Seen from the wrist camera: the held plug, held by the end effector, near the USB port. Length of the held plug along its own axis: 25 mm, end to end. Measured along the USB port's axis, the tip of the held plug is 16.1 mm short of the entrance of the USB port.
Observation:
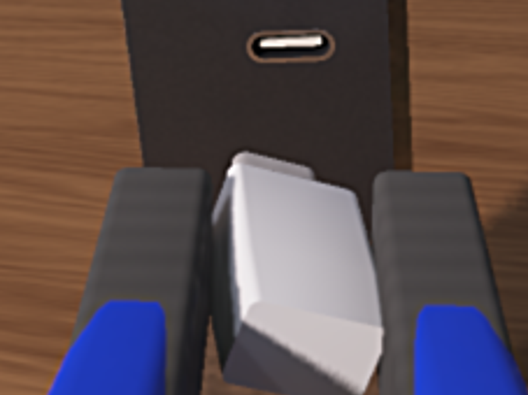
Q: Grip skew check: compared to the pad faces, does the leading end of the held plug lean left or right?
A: left

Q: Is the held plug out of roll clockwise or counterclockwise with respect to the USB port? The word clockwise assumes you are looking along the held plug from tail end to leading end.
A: clockwise

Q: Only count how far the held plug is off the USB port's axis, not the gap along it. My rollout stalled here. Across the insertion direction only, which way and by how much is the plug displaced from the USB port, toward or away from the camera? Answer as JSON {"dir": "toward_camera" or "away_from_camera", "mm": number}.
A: {"dir": "away_from_camera", "mm": 4.6}

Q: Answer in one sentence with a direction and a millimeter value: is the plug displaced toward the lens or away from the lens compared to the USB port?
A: It is displaced 4.6 mm away from the lens.

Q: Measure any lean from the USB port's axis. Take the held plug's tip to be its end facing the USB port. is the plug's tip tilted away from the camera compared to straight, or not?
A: yes

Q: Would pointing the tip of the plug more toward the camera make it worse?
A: No

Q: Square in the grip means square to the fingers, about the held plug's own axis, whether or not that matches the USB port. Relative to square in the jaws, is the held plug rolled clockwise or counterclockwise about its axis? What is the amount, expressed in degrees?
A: clockwise, 19.0°
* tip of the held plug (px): [273, 169]
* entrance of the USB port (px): [290, 46]
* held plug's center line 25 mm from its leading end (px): [304, 355]
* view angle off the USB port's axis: 29.2°
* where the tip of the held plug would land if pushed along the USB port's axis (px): [281, 82]
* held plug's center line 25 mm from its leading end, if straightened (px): [254, 369]
